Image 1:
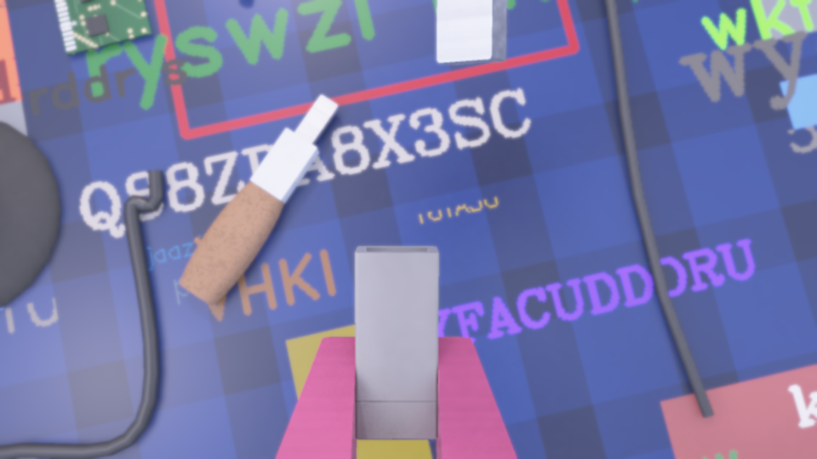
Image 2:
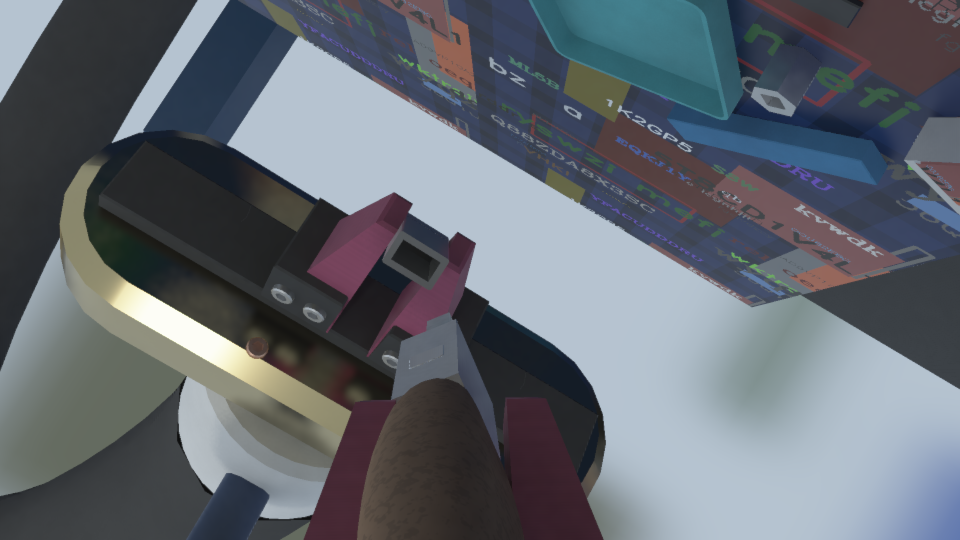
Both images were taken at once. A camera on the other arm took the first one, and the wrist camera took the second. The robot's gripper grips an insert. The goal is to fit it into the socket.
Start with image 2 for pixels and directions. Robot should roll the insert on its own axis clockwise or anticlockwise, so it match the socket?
anticlockwise
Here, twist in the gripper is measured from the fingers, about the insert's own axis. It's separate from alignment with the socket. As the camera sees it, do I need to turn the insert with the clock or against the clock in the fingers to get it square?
with
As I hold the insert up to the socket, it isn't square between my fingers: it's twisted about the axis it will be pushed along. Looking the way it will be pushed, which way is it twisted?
Counterclockwise
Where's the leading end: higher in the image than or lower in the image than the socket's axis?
Lower
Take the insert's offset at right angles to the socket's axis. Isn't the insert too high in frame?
No
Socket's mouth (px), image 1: [397, 249]
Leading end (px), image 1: [471, 62]
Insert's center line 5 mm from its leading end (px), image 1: [471, 19]
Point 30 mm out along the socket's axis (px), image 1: [397, 9]
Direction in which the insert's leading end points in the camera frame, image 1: [0.00, 0.99, 0.10]
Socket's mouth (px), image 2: [415, 260]
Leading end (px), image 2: [447, 337]
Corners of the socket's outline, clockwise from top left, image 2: [403, 239], [440, 262], [428, 282], [390, 259]
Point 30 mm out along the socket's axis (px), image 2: [409, 300]
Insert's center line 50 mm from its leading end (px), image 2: [447, 473]
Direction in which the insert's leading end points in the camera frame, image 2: [-0.04, -0.21, 0.98]
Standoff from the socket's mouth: 23 mm
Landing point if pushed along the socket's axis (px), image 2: [447, 301]
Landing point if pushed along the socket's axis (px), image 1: [468, 253]
